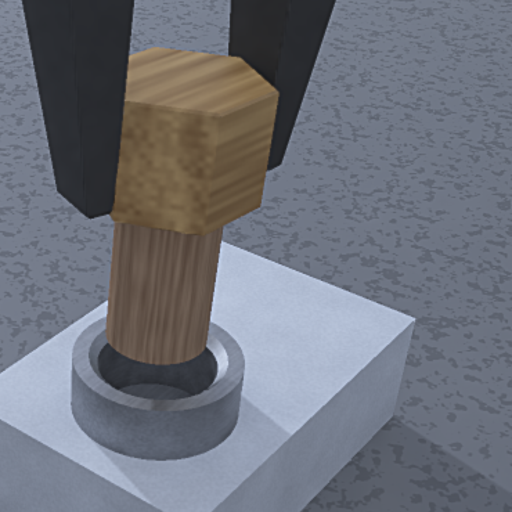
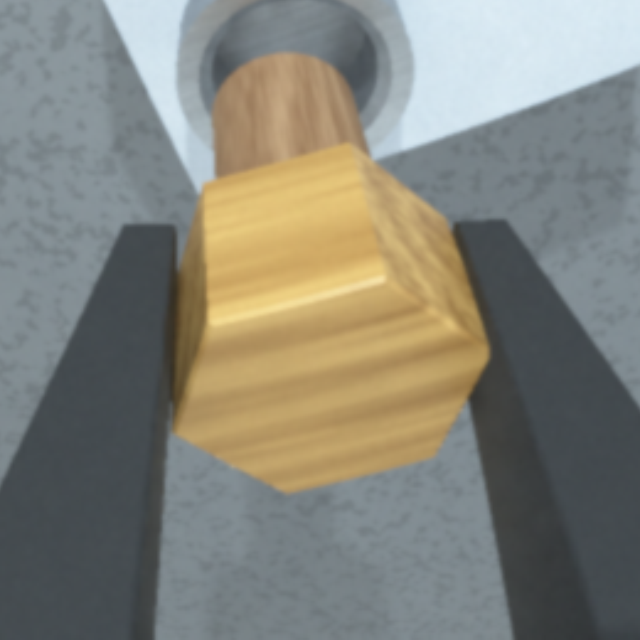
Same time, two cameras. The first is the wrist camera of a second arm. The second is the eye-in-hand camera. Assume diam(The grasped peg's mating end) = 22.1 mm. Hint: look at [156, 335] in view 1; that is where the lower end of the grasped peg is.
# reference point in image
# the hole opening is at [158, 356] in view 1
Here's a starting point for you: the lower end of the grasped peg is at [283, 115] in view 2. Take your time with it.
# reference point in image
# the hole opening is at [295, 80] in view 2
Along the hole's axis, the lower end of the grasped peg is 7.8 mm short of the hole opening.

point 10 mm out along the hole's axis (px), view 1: [160, 319]
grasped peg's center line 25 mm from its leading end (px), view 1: [167, 234]
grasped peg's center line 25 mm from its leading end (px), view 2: [300, 213]
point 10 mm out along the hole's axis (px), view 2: [299, 113]
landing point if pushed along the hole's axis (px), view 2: [281, 90]
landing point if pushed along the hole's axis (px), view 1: [154, 363]
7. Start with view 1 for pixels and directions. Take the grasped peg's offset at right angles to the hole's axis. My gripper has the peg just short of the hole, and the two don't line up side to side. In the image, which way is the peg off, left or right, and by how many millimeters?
Left, 0.8 mm
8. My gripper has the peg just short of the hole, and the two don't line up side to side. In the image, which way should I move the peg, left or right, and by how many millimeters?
Right, 0.8 mm
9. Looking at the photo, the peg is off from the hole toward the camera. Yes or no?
Yes
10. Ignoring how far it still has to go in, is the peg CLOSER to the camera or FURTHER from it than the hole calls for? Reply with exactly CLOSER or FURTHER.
CLOSER
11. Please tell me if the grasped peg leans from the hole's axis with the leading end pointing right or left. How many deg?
2° left
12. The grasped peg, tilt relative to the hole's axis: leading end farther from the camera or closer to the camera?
closer
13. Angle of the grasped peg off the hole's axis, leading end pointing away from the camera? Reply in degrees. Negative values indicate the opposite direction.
-2
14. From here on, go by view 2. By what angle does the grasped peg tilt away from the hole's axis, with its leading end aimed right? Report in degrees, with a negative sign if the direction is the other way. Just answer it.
-3
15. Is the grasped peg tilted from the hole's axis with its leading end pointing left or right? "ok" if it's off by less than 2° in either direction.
left
